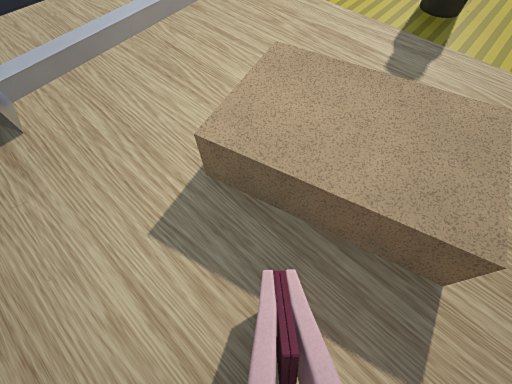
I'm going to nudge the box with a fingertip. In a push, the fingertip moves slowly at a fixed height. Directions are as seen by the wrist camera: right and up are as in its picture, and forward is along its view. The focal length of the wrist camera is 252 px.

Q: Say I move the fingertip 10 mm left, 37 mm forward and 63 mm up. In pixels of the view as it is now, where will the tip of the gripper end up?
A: [254, 154]

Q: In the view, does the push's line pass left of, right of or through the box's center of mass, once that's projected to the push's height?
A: Left of it

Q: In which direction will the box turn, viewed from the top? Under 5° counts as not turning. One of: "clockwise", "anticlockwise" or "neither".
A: clockwise
